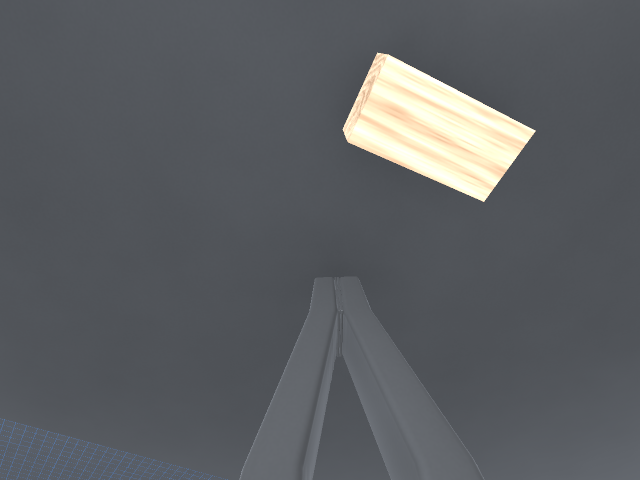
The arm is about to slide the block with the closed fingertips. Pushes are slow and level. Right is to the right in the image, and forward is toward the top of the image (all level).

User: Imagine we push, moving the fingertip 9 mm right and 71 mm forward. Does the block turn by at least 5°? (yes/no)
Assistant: yes

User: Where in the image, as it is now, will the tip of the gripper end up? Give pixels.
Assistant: (376, 94)

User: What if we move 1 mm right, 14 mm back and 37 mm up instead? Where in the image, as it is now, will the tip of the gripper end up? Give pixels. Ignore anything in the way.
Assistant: (345, 416)

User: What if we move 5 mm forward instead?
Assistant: (336, 290)
